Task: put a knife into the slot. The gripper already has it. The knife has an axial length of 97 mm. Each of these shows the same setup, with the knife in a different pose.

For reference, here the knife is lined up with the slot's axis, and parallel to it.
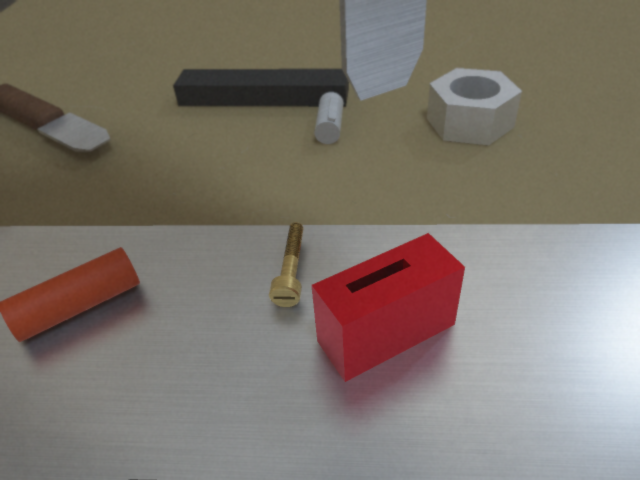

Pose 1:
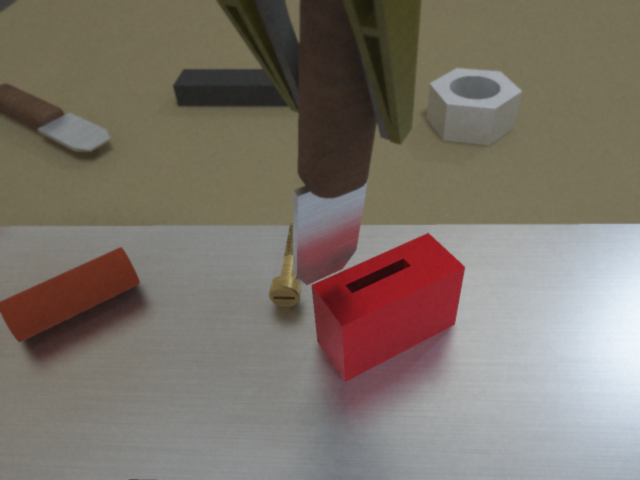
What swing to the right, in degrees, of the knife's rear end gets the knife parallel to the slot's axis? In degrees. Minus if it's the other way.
-6
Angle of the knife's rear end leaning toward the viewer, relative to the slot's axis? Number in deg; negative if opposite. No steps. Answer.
9
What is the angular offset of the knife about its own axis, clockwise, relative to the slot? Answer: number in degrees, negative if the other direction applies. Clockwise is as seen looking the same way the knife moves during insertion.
-1
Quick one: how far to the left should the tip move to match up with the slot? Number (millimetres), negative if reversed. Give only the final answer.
-16.6
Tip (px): (324, 275)

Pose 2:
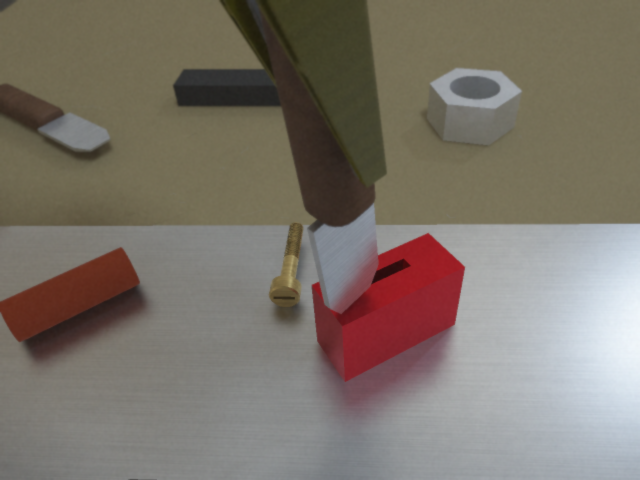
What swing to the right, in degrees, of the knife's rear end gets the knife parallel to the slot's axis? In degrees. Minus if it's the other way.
4
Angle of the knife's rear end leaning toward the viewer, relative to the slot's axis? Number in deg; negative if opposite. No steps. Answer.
8
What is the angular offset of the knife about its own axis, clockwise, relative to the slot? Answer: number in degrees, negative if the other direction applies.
-15
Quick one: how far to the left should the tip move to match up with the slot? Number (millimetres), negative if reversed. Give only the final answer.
-7.3
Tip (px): (354, 299)

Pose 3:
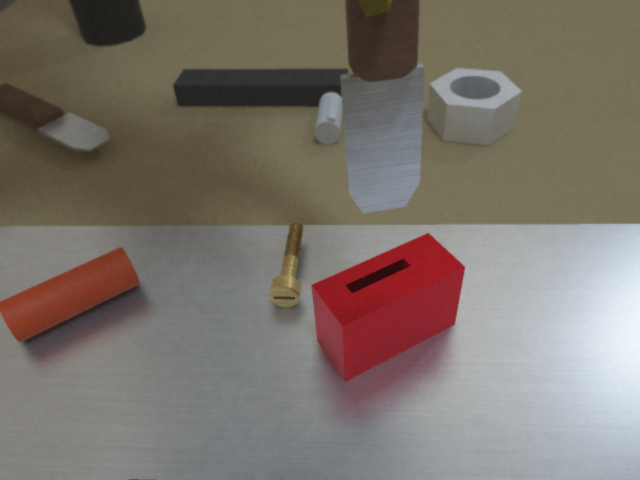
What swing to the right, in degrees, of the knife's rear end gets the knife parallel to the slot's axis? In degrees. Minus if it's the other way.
2
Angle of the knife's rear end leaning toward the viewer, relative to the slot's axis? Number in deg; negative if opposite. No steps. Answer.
-2
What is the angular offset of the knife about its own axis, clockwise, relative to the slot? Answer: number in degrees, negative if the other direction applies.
20
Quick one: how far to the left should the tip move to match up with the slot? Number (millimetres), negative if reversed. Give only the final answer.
1.1
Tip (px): (383, 208)
